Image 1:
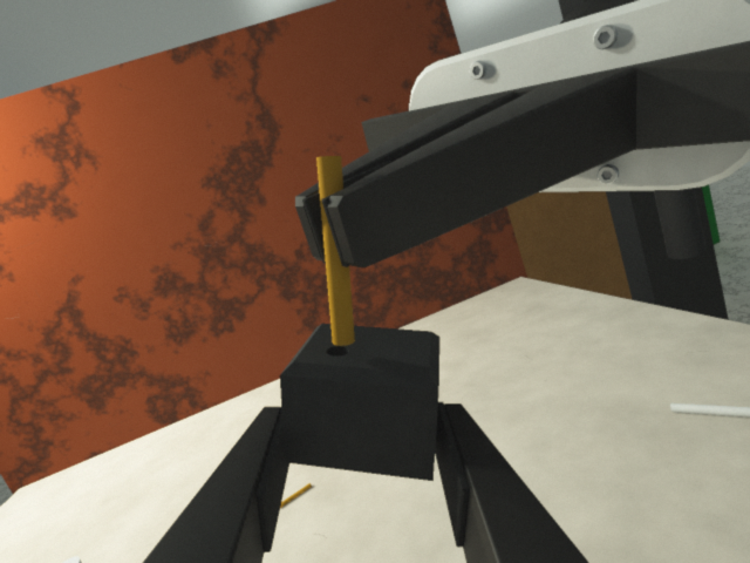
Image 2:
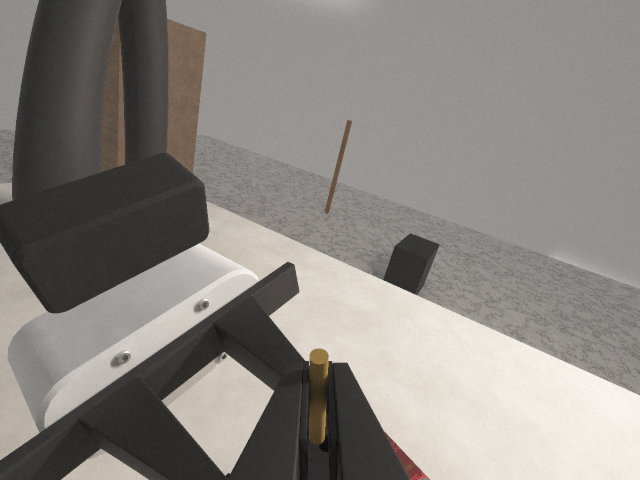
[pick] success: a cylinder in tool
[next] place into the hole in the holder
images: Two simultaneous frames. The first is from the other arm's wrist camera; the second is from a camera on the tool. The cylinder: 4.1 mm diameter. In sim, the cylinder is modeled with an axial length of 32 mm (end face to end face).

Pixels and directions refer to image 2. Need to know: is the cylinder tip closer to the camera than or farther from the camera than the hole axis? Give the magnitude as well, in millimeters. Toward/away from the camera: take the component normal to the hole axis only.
farther, 1 mm
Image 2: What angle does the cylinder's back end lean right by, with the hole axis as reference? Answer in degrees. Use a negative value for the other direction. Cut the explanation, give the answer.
5
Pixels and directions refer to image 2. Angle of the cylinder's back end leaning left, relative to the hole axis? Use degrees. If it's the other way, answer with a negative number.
-5
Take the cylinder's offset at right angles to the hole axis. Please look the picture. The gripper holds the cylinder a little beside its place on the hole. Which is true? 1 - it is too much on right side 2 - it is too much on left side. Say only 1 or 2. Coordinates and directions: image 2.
2
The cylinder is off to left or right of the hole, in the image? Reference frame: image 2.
Left
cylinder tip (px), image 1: (343, 341)
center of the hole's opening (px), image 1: (337, 351)
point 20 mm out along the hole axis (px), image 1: (336, 246)
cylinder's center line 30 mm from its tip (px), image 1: (330, 170)
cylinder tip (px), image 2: (316, 436)
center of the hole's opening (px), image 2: (326, 443)
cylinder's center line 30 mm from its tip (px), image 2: (318, 362)
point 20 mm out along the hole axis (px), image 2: (320, 400)
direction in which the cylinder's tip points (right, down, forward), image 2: [-0.02, 0.83, 0.56]
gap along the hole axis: 3 mm
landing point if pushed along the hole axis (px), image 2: (317, 442)
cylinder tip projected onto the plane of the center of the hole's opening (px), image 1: (343, 355)
